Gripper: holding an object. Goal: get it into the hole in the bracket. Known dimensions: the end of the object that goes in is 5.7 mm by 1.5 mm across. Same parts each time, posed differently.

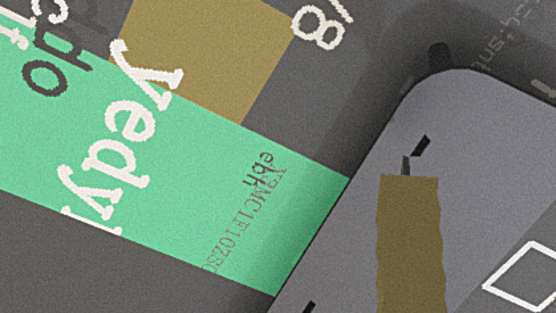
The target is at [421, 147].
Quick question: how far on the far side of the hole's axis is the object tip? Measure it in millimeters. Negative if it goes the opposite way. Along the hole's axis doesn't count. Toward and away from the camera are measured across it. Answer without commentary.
-2.6

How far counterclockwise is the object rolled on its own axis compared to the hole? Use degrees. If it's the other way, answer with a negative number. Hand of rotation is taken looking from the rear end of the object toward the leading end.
+23

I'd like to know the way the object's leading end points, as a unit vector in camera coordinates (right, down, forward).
[0.01, -0.77, 0.63]

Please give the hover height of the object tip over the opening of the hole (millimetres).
8.9 mm

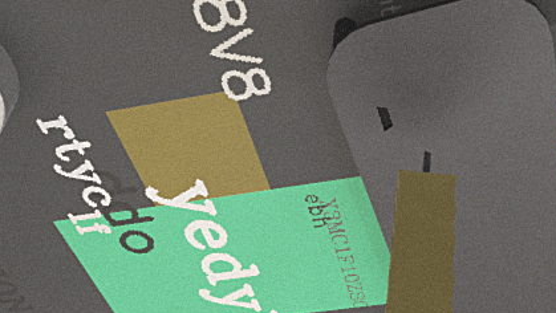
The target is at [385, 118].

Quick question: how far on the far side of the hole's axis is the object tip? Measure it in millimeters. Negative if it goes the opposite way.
+4.6

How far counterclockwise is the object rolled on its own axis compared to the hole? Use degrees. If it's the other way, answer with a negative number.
-20

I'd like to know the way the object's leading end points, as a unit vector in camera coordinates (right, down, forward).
[0.09, -0.79, 0.61]

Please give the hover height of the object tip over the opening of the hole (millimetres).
9.1 mm

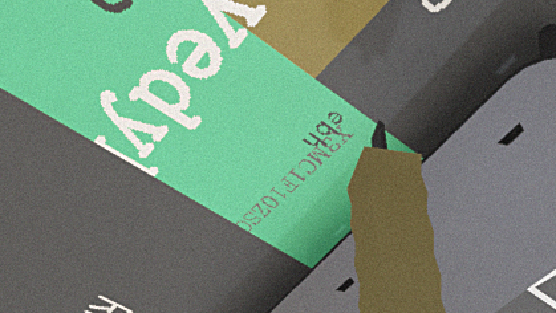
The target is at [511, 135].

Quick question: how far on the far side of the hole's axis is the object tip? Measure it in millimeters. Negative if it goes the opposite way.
-3.7

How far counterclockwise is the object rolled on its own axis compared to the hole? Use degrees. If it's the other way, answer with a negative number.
+19

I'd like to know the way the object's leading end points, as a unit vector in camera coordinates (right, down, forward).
[-0.09, -0.87, 0.48]

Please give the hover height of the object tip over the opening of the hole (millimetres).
0.4 mm

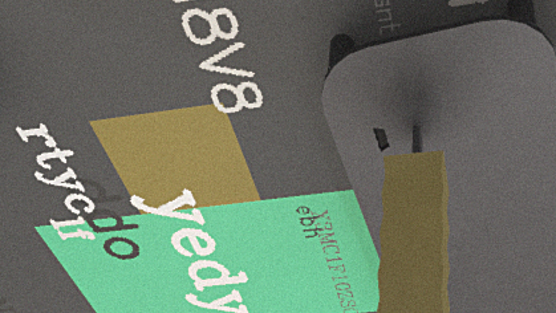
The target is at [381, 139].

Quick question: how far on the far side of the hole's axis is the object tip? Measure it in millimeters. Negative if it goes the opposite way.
-1.6

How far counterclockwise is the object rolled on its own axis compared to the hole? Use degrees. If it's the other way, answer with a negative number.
-5

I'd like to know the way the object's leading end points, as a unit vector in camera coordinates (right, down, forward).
[0.05, -0.86, 0.50]

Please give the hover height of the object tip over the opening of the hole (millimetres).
0.4 mm

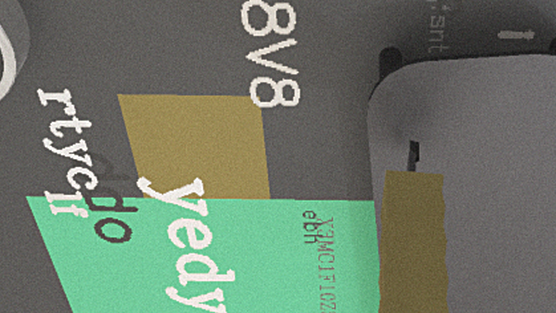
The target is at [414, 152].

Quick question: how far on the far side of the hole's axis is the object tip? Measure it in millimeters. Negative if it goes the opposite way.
-1.2

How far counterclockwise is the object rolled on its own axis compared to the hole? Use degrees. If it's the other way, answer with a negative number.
-9

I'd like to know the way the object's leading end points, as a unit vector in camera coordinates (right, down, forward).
[0.04, -0.79, 0.61]

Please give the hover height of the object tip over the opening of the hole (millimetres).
4.2 mm

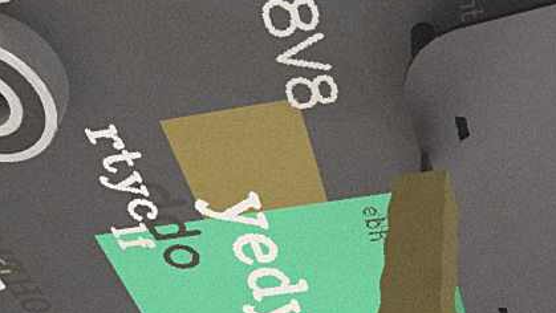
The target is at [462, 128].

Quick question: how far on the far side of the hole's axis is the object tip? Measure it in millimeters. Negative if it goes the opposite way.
+7.2

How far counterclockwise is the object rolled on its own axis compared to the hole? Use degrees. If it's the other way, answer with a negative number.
+1

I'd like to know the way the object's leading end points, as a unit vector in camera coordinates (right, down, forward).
[0.09, -0.79, 0.61]

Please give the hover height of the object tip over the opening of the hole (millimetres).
0.2 mm

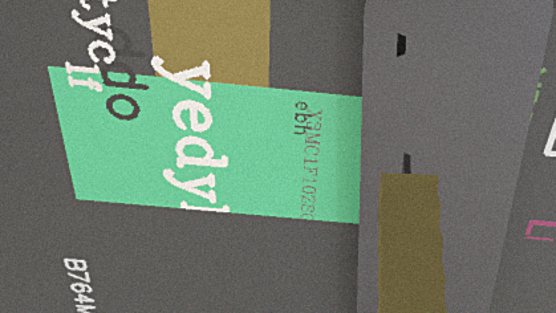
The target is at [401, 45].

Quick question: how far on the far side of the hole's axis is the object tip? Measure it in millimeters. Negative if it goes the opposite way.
-1.4

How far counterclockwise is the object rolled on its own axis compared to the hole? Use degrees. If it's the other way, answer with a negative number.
-1

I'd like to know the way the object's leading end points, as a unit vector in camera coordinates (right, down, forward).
[0.02, -0.78, 0.62]

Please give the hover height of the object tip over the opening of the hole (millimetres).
50.0 mm

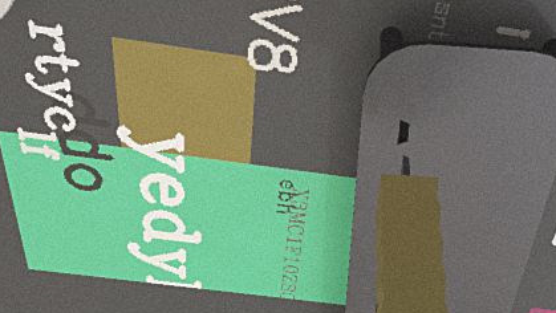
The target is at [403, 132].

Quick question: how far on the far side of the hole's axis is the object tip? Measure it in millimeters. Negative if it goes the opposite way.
0.0

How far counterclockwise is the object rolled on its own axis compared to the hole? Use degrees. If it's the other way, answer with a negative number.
0

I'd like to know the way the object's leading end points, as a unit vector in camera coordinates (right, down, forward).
[0.01, -0.77, 0.63]

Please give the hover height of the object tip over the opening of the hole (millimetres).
11.6 mm
